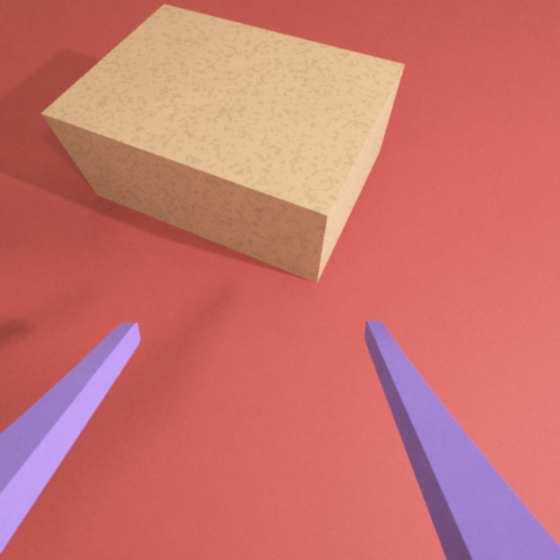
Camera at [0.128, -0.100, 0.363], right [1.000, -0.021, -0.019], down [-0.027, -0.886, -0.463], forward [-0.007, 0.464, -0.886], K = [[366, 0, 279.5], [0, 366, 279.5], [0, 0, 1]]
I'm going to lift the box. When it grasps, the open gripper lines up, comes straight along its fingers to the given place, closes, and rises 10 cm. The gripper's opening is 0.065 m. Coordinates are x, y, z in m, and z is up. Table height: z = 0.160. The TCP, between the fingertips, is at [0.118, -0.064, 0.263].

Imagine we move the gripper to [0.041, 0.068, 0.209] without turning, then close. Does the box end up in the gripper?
No.

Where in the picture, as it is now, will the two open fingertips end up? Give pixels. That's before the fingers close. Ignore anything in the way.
[76, 152] and [186, 150]

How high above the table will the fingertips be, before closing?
0.049 m

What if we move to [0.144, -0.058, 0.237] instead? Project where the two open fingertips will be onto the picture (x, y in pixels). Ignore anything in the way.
[238, 337] and [420, 336]

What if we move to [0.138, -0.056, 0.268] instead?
[206, 294] and [434, 292]
